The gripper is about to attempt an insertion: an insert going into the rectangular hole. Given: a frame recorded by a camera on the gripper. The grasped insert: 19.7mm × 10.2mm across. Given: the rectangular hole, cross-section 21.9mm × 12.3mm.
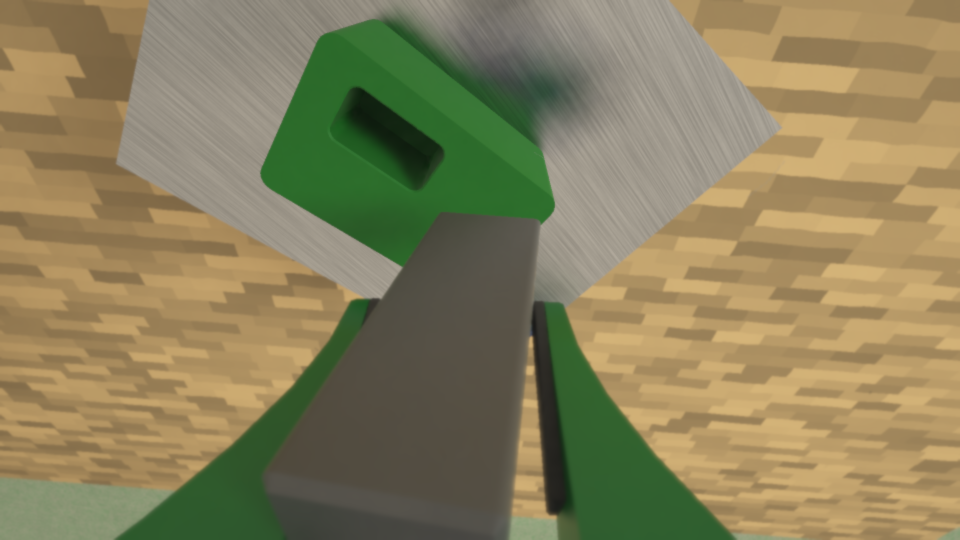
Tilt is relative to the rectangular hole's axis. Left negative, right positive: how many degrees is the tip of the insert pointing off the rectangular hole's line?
9°
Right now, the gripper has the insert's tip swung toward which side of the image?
Right
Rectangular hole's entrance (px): [387, 143]
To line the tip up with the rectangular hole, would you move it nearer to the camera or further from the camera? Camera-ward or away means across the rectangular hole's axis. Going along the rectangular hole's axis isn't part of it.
Nearer
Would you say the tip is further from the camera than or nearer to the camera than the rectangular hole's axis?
Further
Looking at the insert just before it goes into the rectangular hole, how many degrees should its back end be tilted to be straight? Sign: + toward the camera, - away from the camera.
-3°
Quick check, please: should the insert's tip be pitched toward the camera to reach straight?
Yes
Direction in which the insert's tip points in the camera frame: [0.17, -0.50, 0.85]
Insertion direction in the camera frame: [0.04, -0.59, 0.81]
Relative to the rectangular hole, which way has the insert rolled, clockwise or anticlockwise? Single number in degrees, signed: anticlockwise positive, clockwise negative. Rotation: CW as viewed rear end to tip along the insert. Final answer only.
37
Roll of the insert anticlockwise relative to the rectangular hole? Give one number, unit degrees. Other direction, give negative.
37
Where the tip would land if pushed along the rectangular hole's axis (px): [490, 205]
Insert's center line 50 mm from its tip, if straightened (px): [475, 509]
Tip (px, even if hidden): [488, 237]
